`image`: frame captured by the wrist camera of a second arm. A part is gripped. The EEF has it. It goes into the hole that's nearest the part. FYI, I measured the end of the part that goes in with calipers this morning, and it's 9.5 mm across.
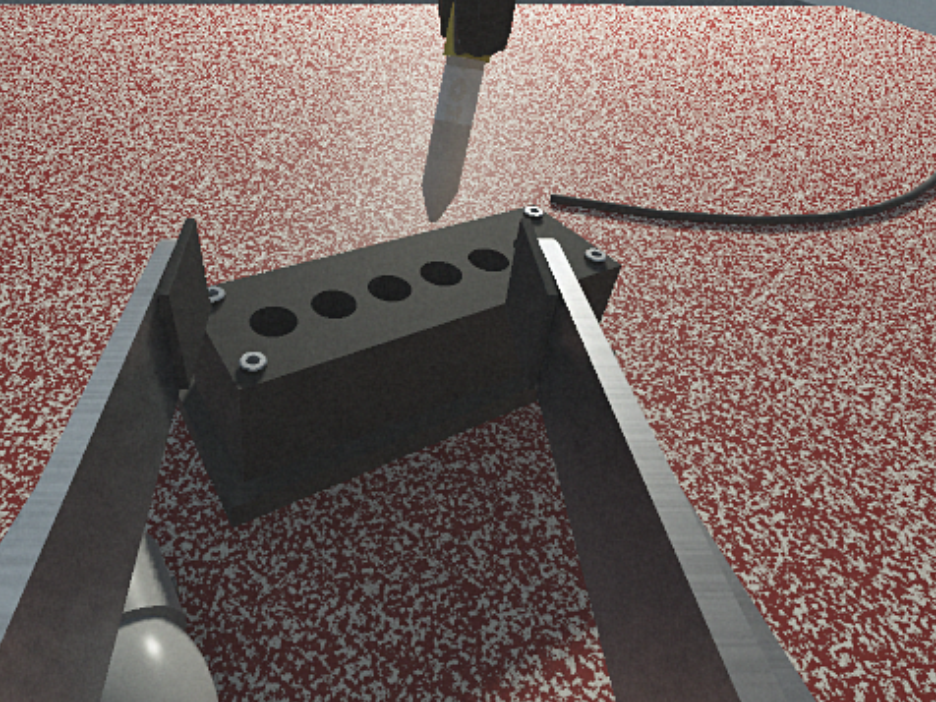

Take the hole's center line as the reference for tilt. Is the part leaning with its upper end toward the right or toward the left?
Its upper end is leaning toward the right.

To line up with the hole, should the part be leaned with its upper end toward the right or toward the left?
Its upper end should be leaned toward the left.

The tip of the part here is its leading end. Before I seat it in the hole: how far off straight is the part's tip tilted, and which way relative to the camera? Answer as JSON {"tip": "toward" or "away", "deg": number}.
{"tip": "toward", "deg": 19}

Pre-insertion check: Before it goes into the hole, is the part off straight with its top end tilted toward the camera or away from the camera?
Its top end is tilted 19° away from the camera.

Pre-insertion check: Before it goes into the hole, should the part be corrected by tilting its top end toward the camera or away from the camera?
Its top end should be tilted 19° toward the camera.

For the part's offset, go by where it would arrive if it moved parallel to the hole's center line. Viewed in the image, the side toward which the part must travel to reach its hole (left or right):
Right

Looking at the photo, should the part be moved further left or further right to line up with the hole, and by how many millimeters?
Further right, 4 mm
